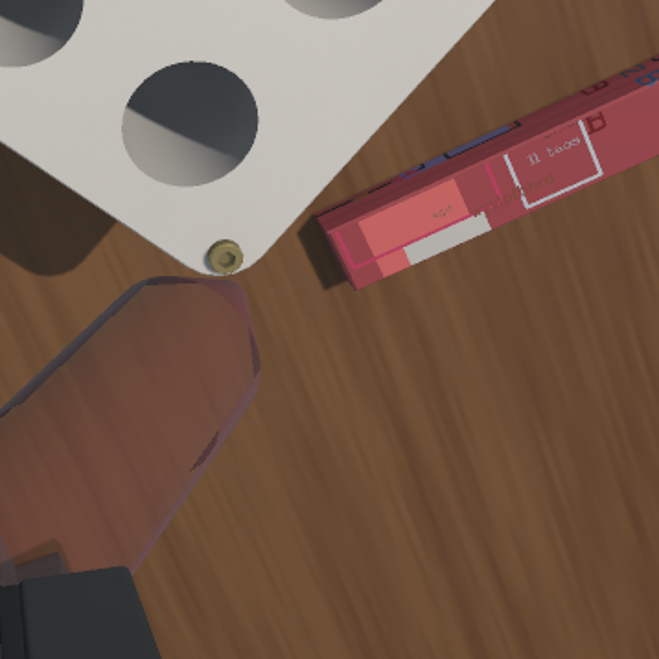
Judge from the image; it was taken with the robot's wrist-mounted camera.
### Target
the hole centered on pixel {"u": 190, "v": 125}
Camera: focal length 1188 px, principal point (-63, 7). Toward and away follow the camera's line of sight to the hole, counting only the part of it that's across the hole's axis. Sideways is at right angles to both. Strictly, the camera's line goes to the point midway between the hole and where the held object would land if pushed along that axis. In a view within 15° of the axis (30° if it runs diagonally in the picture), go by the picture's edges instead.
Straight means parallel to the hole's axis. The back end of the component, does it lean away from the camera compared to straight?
No

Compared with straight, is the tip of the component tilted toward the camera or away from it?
The tip is tilted 21° away from the camera.

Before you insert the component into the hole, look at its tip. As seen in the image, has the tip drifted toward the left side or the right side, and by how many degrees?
The right side, 26 degrees

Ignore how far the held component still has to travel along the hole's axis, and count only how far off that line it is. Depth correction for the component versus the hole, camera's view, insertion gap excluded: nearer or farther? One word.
nearer
